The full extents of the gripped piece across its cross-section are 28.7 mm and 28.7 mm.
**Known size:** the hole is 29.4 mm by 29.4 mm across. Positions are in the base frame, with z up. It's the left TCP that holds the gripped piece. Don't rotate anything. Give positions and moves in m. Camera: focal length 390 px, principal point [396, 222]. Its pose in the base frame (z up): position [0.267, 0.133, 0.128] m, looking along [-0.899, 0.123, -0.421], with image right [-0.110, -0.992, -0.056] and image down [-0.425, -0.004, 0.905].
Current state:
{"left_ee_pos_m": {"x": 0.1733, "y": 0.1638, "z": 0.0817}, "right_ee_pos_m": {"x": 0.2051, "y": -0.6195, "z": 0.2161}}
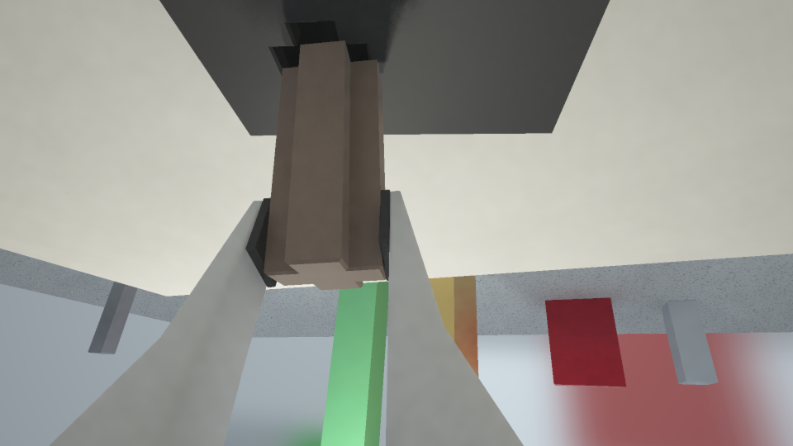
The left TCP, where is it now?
{"x": 0.1733, "y": 0.1638, "z": 0.0817}
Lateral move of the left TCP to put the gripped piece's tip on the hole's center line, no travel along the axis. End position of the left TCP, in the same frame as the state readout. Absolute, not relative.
{"x": 0.1737, "y": 0.1679, "z": 0.0817}
